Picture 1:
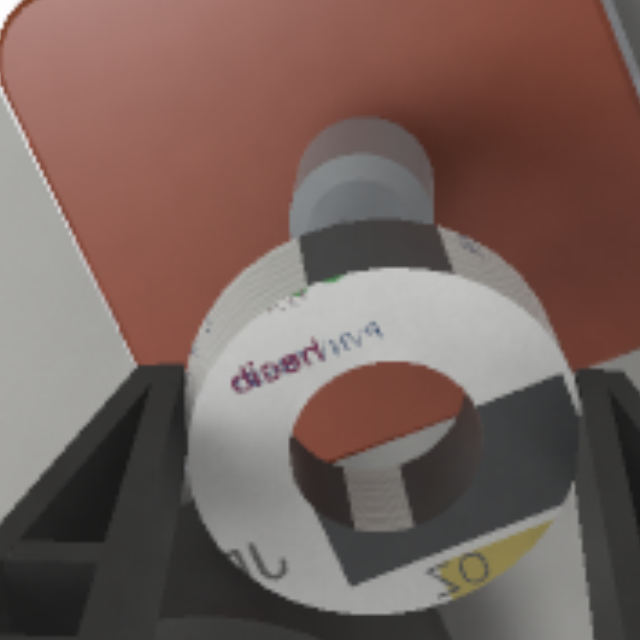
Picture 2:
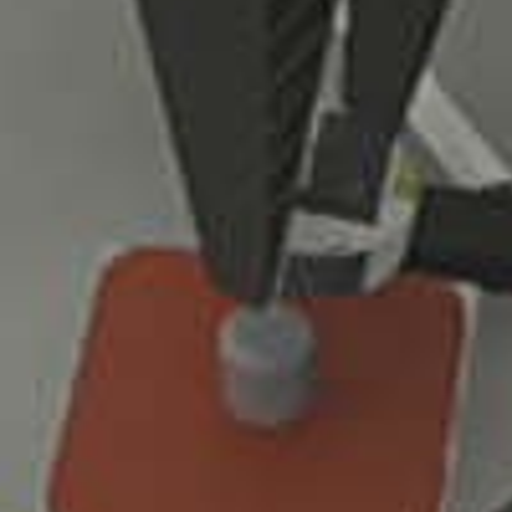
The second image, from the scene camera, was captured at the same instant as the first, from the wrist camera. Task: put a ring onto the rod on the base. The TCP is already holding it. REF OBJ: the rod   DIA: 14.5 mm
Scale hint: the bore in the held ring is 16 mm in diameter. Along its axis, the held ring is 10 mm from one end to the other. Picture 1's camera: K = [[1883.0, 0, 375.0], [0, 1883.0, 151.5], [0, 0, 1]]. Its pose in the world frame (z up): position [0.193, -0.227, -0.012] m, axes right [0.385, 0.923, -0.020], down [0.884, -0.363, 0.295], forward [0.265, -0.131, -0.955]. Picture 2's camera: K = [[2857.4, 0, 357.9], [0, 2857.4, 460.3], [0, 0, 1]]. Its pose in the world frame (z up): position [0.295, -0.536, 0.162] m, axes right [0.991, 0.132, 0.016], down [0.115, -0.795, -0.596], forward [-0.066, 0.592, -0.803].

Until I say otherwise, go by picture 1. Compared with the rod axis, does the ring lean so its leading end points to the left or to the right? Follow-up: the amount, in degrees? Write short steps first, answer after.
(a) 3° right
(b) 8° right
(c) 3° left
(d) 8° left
Leading end at (373, 389)
10 mm back along its center line: (387, 449)
If it were straight, that would be at (370, 440)
The difference has a component of 17.4 px to the right
At about 12.34 px/mm, that's 17.4 / 12.34 = 1.4 mm
Its tail end leans asin(1.4 / 10) = 8° that way, so its leading end points to the left
Answer: d

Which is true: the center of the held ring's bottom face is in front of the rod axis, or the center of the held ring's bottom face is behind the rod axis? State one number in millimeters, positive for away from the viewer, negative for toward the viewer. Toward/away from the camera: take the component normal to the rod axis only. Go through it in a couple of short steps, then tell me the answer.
Picture 1: leading end at (373, 389), rod at (360, 230)
Picture 2: leading end at (299, 222), rod at (266, 329)
Let g be the gap along the axis, d the offset away from picture 1's camera, and s the offset to the right in picture 1
s ≈ 2.1 mm
In picture 1 it looks 13.6 mm out along the axis: 0.34 g + 0.94 d - 0.02 s = 13.6
In picture 2 it looks 15.8 mm out along the axis: 0.63 g - 0.45 d + 0.63 s = 15.8
Solving: g = 26.5 mm, d = 4.9 mm
Answer: +4.9

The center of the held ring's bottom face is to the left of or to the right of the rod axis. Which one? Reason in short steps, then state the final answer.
Leading end at (373, 389), rod at (360, 230)
Gap along the axis ≈ 26.6 mm
Pushed straight on, it lands at (378, 278)
Its miss has a component of 21.1 px to the right
Scale that way ≈ 10.09 px/mm
Offset = 21.1 / 10.09 = 2.1 mm
Answer: Right
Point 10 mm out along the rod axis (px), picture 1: (358, 265)
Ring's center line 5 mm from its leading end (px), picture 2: (304, 199)
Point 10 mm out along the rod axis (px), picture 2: (265, 288)
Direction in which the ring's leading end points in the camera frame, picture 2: [-0.16, 0.65, 0.75]
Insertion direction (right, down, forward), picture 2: [-0.02, 0.60, 0.80]
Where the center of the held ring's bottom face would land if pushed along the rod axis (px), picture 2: (299, 334)
